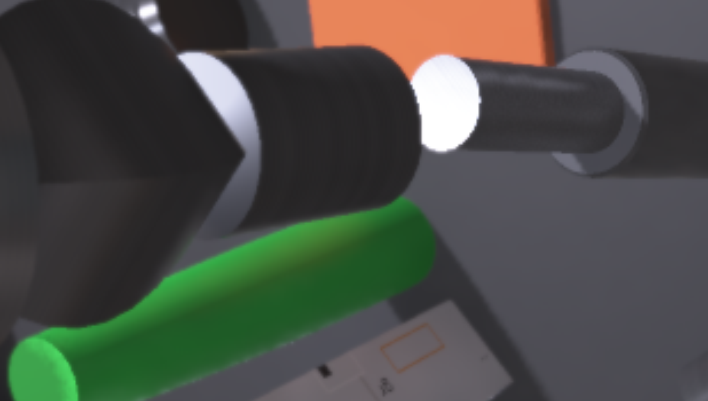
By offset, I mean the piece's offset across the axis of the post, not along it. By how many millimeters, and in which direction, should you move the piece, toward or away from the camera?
2.3 mm toward the camera
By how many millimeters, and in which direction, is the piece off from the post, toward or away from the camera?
2.3 mm away from the camera
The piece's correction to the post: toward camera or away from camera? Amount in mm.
Toward camera, 2.3 mm.
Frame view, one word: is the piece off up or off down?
down
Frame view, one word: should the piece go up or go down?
up
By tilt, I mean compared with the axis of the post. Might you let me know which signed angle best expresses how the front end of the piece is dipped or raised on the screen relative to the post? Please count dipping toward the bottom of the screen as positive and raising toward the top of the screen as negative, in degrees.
-6.3°
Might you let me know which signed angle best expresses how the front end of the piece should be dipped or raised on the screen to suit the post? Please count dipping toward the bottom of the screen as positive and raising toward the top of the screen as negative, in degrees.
+6.3°
